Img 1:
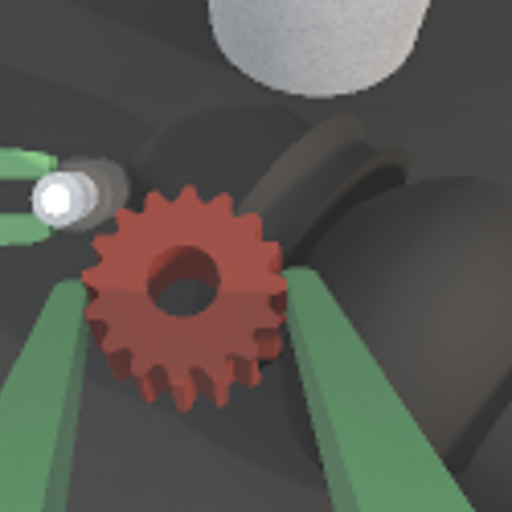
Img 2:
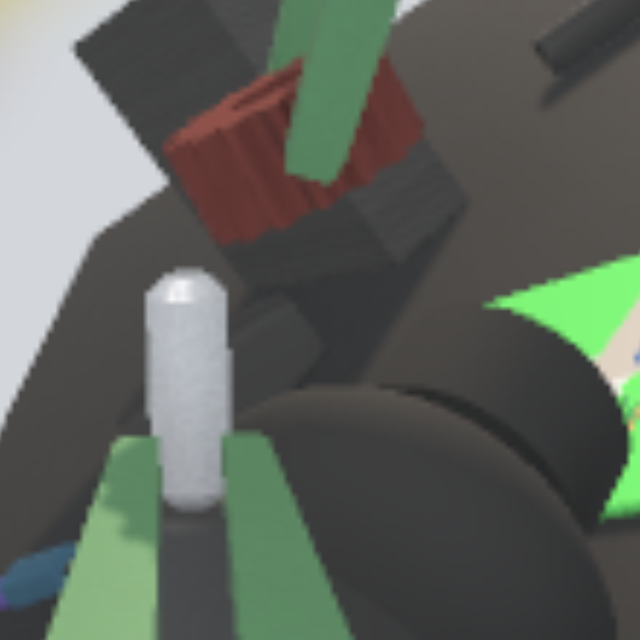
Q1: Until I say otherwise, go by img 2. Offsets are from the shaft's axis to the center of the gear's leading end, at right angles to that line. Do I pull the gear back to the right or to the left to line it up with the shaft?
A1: left

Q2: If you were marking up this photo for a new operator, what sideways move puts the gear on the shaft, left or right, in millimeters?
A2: Left, 10.8 mm

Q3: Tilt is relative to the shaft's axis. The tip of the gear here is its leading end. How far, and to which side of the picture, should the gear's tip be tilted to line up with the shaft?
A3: 27° to the left

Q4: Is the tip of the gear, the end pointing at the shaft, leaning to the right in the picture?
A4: Yes

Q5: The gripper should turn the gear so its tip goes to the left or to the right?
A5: So the tip goes to the left.

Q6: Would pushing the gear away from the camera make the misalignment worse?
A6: Yes

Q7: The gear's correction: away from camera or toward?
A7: Toward the camera.

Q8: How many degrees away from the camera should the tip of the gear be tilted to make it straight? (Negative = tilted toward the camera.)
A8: -5°

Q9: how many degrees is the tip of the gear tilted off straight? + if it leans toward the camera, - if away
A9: -5°

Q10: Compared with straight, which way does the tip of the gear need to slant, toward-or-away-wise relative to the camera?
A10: Toward the camera
